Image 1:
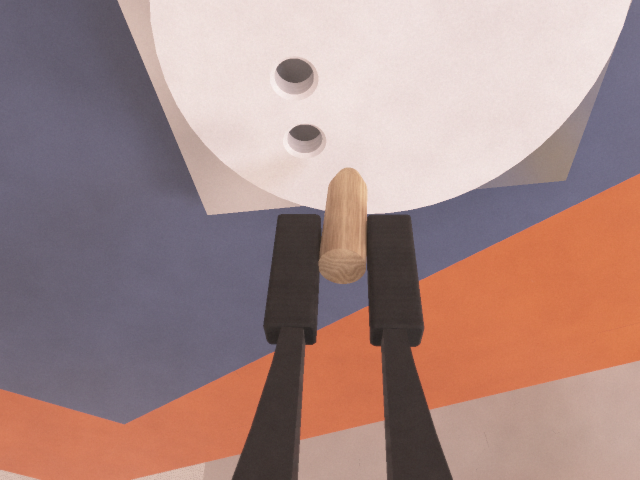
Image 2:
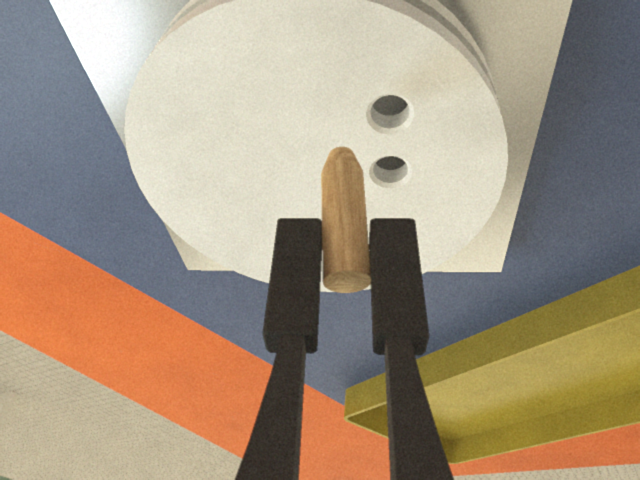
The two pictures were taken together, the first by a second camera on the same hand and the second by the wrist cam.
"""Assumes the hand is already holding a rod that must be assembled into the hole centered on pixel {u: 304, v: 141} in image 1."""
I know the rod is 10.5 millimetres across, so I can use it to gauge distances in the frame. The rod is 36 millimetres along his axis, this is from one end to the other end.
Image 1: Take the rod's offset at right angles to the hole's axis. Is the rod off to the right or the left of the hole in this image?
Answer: The right

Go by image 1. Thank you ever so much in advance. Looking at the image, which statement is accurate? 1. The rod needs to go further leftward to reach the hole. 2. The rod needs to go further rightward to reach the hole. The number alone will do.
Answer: 1

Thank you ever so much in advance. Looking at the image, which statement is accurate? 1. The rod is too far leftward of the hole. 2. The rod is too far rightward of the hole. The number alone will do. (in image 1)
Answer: 2

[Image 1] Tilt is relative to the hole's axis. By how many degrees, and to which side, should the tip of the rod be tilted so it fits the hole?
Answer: 6° to the left

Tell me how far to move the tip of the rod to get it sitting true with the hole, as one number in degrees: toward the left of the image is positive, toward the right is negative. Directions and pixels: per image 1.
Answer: 6°

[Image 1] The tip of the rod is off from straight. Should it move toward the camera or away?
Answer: toward
